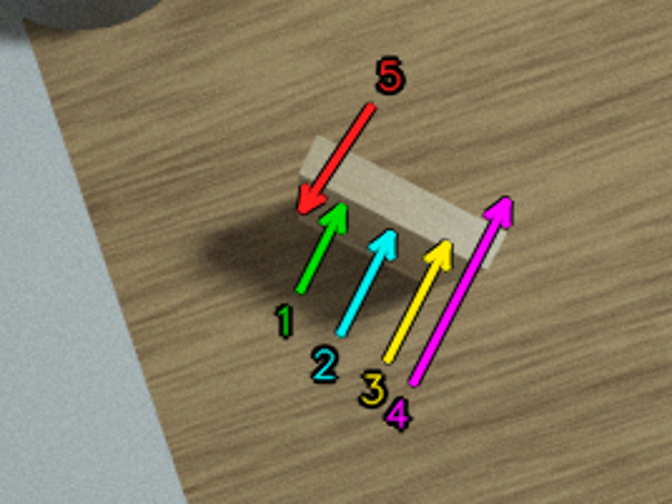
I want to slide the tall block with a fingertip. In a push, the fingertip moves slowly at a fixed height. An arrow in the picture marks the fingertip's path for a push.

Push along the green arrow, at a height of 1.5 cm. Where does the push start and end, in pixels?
From (300, 290) to (341, 208)

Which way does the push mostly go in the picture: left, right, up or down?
up

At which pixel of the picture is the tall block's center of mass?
(385, 225)

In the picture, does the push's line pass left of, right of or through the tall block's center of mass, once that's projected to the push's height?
Left of it

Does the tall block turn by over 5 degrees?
Yes
